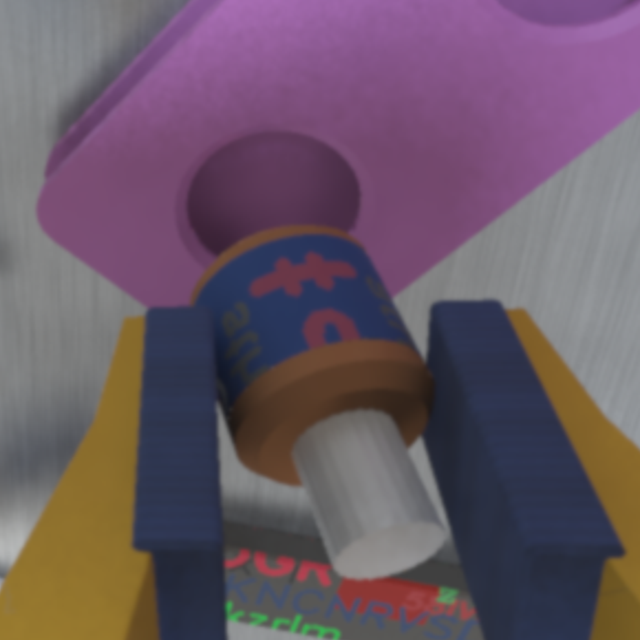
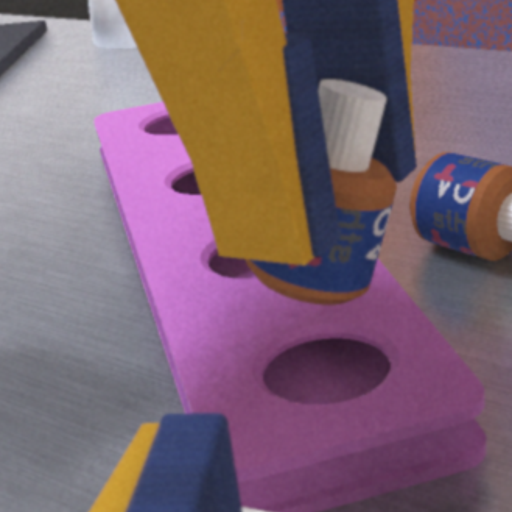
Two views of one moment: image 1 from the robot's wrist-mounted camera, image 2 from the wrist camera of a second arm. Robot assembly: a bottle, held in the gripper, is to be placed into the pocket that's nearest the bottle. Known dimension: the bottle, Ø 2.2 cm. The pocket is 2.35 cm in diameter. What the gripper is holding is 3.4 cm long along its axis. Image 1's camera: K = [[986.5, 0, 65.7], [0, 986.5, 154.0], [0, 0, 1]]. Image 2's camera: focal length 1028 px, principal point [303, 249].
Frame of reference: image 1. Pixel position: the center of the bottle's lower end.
[274, 277]
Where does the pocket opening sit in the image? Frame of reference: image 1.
[273, 211]
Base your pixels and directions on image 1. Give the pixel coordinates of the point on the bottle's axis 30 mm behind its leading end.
[372, 509]
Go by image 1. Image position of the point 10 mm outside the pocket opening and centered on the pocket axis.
[280, 254]
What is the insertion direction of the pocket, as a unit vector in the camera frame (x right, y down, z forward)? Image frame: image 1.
[0.10, -0.49, 0.87]
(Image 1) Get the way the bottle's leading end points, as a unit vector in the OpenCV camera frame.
[-0.16, -0.66, 0.73]
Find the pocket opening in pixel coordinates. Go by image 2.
[325, 361]
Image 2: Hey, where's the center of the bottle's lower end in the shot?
[305, 281]
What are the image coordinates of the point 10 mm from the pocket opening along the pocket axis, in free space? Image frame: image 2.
[320, 313]
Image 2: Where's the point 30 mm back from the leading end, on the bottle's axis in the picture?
[347, 115]
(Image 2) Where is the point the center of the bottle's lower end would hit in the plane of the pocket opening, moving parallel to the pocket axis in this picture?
[315, 363]
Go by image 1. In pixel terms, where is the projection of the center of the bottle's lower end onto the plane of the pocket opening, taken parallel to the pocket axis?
[263, 202]
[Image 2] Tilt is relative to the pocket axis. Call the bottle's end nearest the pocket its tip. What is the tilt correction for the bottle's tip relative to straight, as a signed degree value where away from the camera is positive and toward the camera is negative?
+4°
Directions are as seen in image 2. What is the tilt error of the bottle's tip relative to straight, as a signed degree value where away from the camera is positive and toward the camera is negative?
-4°
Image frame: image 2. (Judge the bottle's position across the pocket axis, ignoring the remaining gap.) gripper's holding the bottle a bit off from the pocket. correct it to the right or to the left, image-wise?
to the right
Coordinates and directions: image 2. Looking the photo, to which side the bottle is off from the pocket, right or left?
Left
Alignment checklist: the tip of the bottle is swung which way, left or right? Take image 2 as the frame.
left
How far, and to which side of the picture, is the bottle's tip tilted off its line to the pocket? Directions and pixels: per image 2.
19° to the left
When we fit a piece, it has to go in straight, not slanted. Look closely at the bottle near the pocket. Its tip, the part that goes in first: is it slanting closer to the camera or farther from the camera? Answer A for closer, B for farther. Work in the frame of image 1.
A
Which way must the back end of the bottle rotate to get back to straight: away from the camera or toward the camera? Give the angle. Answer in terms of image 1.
Toward the camera, 16°
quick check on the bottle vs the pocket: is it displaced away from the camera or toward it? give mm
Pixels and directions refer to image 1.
toward the camera, 1.6 mm
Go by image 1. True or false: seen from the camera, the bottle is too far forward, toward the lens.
True
